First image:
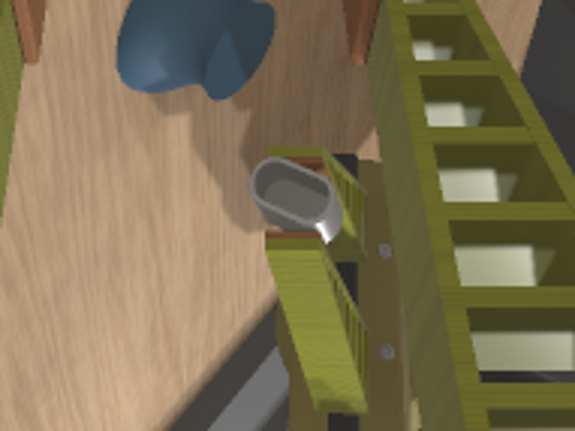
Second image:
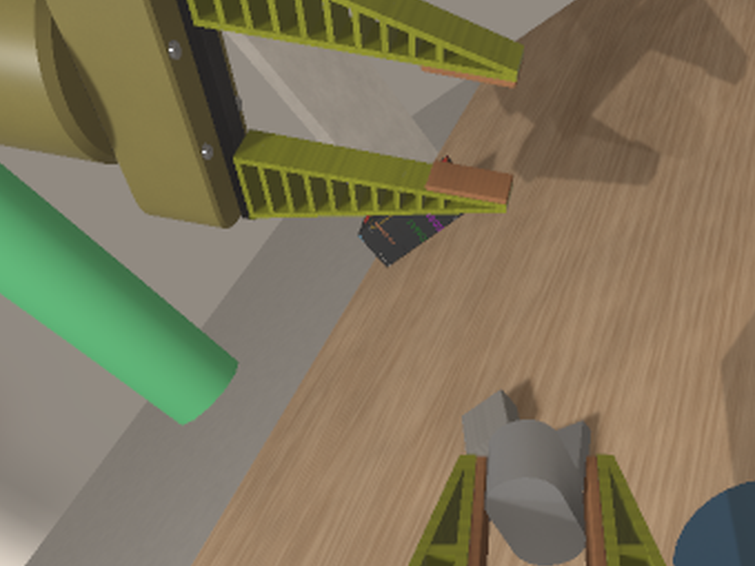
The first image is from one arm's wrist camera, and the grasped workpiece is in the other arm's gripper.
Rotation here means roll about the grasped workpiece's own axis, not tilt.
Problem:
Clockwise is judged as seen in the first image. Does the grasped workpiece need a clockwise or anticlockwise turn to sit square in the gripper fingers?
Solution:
Anticlockwise
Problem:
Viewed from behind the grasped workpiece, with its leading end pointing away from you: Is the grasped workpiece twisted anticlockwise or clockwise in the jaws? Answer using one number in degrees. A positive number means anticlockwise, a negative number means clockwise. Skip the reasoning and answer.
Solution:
24
